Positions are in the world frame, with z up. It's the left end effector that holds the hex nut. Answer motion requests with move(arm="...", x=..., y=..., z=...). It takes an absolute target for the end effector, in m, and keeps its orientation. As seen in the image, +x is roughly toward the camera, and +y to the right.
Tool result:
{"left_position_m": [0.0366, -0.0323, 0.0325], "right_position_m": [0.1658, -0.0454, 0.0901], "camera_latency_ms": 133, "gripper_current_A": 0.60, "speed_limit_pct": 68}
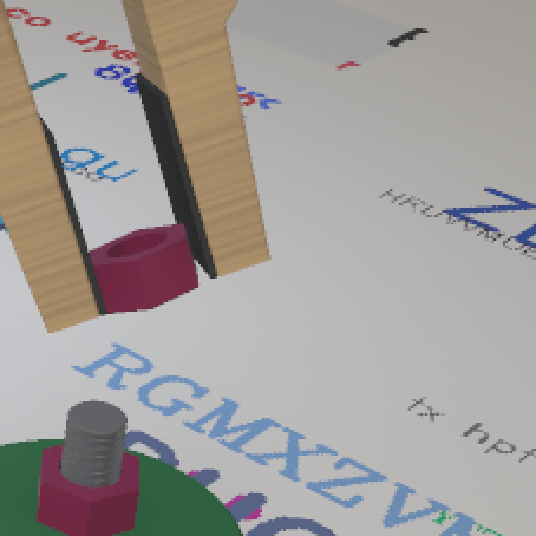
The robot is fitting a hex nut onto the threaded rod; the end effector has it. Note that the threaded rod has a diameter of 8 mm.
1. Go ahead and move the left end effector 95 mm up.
move(arm="left", x=0.0366, y=-0.0323, z=0.1275)

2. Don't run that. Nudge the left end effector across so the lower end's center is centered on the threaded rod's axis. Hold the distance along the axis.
move(arm="left", x=0.0495, y=-0.0380, z=0.0325)
